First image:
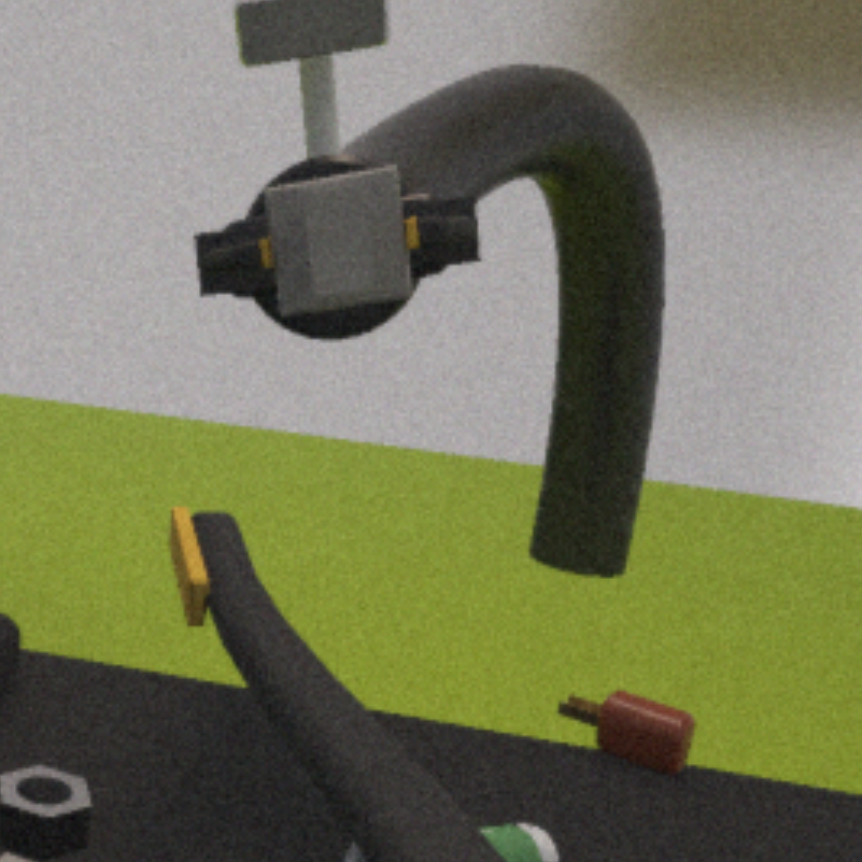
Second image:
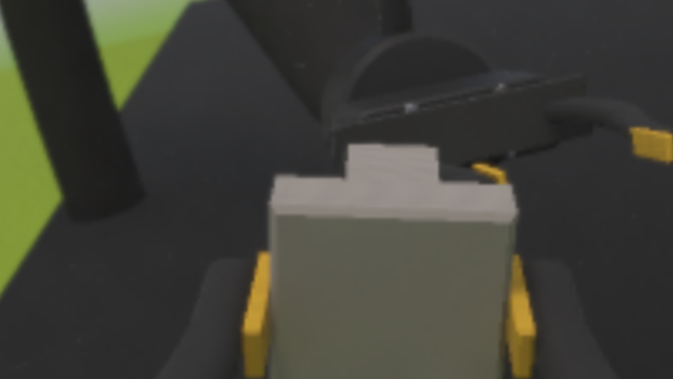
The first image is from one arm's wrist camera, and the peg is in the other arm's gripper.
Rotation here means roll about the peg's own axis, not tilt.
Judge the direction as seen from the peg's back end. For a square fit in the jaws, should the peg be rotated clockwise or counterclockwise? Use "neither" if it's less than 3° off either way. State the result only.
neither
